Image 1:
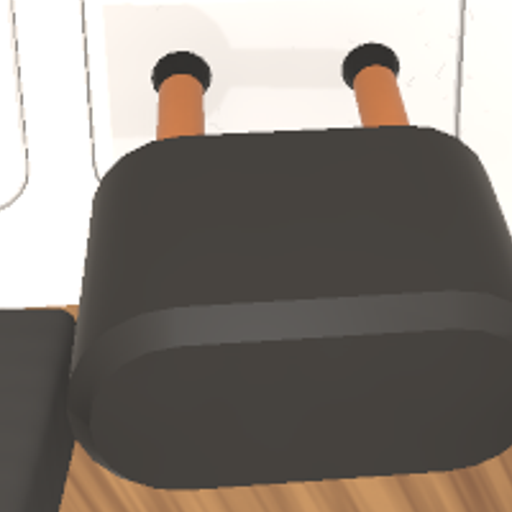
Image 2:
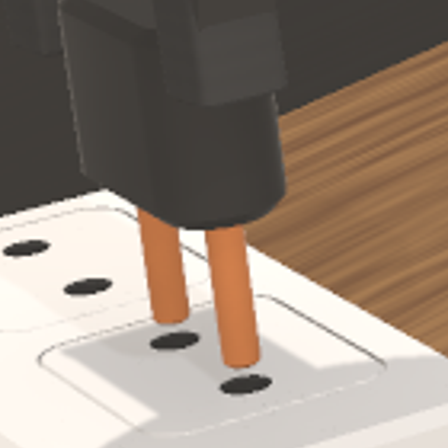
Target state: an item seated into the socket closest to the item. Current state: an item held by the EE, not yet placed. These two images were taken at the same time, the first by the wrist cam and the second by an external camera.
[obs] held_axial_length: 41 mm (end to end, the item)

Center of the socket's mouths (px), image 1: (276, 73)
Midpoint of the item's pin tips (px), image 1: (278, 86)
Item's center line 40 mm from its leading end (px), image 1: (316, 395)
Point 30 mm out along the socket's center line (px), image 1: (301, 270)
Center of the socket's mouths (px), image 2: (209, 362)
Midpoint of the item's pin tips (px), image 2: (206, 341)
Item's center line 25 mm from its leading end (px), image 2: (177, 136)
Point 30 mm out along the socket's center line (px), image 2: (174, 116)
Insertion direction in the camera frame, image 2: [0.07, 0.94, 0.33]
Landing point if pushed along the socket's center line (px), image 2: (209, 362)
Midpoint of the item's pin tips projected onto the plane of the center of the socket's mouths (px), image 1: (276, 73)
